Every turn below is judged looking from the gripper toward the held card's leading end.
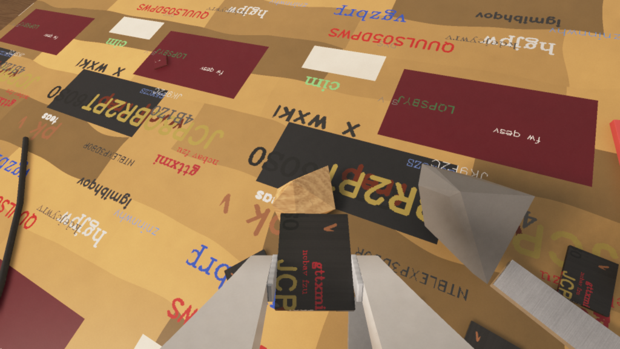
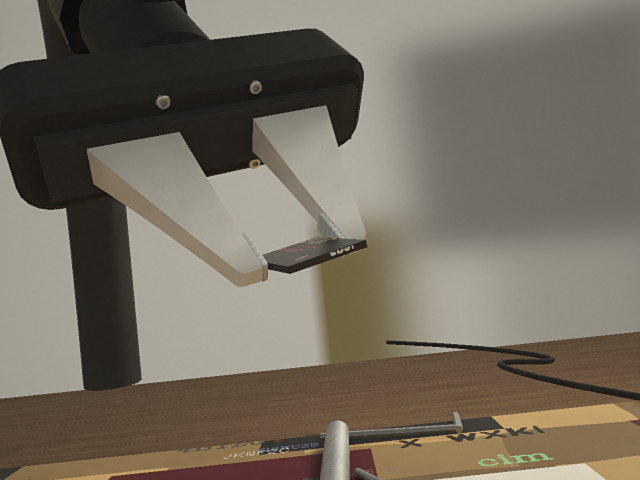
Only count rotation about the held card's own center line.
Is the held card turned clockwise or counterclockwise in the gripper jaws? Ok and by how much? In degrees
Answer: 2° clockwise
